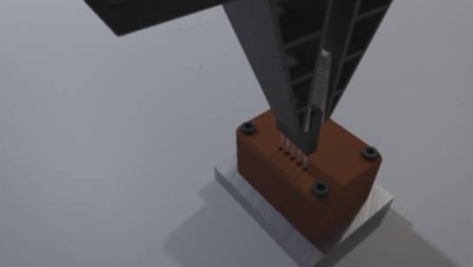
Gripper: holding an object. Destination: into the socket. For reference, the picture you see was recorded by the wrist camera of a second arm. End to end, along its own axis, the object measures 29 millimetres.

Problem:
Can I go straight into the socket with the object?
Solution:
No. Turn the object 4° anticlockwise, as seen from its top. Then push it straight in.
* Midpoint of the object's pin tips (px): [293, 155]
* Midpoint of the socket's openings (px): [292, 158]
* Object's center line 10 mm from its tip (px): [295, 138]
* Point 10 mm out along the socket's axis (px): [294, 141]
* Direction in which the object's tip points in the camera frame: [0.01, 0.70, 0.71]
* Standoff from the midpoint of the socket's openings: 0.15 cm
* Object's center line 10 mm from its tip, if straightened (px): [295, 138]
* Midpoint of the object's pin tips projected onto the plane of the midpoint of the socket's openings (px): [293, 158]
